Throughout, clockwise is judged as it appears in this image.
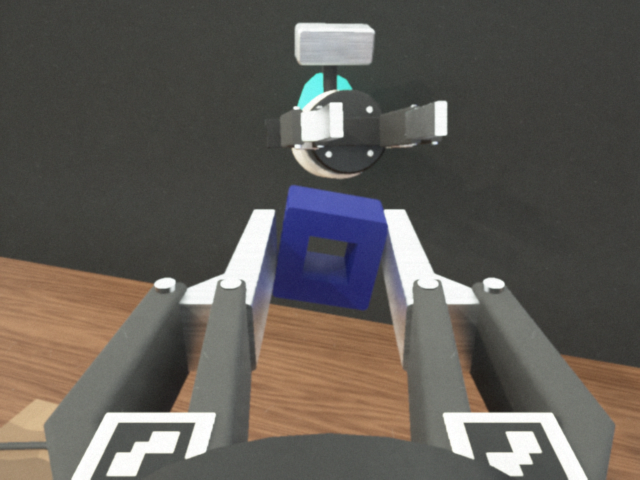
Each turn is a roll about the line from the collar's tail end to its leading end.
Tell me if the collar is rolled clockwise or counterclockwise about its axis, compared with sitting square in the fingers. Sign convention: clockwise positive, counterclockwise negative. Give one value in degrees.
11
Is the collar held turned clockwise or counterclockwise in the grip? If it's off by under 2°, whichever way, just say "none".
clockwise
